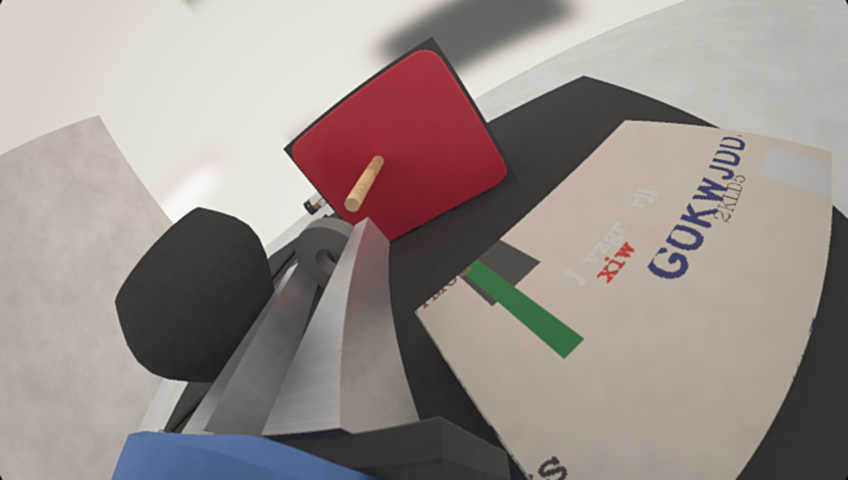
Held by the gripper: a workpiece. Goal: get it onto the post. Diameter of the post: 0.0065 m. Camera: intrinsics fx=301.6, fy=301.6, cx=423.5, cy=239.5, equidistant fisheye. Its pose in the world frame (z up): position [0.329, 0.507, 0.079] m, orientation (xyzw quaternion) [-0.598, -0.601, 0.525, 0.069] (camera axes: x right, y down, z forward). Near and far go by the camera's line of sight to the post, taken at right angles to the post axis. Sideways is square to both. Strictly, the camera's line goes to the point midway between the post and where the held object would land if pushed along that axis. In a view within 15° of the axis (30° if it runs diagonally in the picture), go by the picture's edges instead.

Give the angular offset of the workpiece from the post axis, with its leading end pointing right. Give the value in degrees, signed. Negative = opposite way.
6
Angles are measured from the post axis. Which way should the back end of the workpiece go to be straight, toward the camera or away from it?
Toward the camera, by 5°.
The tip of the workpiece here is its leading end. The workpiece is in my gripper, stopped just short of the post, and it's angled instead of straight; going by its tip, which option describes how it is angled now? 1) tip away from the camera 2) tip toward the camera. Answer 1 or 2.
2
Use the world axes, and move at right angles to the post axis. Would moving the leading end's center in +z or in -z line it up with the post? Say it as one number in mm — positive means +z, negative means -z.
10.2
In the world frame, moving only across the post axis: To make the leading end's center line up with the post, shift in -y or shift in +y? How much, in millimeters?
+y, 11.5 mm
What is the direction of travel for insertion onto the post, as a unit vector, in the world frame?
[-0.97, -0.25, 0.00]
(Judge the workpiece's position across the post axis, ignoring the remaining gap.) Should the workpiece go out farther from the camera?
No
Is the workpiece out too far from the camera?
Yes
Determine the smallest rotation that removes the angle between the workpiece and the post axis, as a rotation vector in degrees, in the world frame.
[-1, 4, 7]
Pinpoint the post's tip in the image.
[352, 204]
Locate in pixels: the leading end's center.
[338, 252]
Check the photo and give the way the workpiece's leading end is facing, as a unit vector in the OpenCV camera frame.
[0.21, -0.56, 0.80]
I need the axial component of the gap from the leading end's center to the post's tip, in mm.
13.4 mm
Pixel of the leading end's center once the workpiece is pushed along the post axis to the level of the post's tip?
[346, 234]
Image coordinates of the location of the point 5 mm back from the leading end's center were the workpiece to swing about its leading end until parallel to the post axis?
[334, 259]
